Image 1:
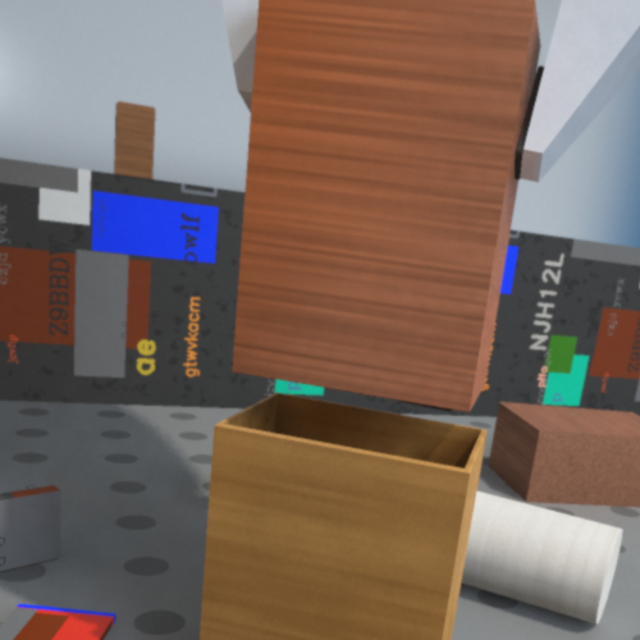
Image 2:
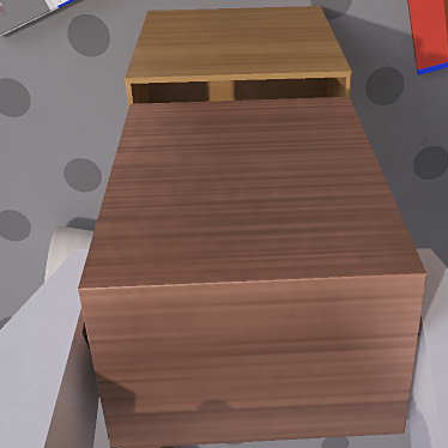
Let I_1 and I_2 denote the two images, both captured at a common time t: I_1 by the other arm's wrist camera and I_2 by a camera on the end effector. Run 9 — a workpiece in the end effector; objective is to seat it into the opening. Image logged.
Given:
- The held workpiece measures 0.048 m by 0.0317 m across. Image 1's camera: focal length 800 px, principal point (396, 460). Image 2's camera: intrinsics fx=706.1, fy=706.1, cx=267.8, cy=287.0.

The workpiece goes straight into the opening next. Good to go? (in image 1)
Yes. It's lined up and straight, so push it straight in.
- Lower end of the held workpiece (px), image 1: (366, 378)
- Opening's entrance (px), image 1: (361, 426)
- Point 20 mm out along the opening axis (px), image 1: (372, 335)
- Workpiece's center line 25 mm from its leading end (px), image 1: (381, 259)
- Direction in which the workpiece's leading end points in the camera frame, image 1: [-0.13, 0.95, 0.28]
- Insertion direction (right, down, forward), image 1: [-0.13, 0.95, 0.29]
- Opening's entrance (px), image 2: (241, 148)
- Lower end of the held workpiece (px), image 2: (242, 166)
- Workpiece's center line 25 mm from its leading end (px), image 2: (246, 219)
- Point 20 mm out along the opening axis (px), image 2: (243, 184)
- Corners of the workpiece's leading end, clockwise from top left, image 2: (130, 103), (349, 96), (342, 222), (146, 230)
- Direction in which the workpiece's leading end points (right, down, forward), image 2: [-0.06, -0.57, 0.82]
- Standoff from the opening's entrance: 10.7 mm
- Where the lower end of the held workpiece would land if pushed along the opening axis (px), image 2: (241, 147)
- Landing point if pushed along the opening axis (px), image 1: (360, 426)
